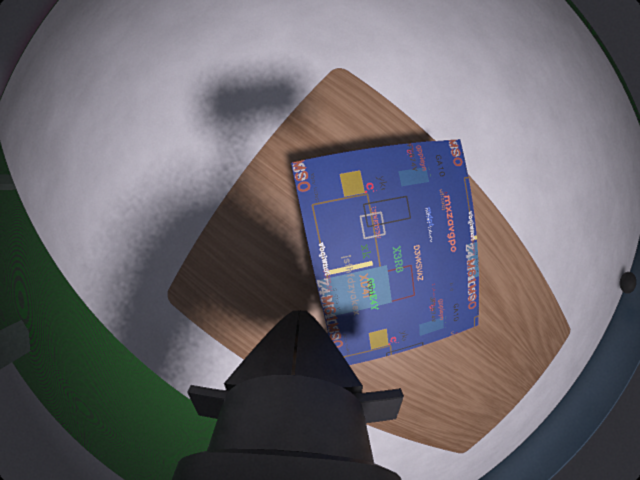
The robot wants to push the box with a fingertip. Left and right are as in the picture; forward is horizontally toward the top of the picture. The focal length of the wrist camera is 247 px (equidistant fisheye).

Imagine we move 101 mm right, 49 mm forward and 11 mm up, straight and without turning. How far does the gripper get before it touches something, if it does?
About 4 mm
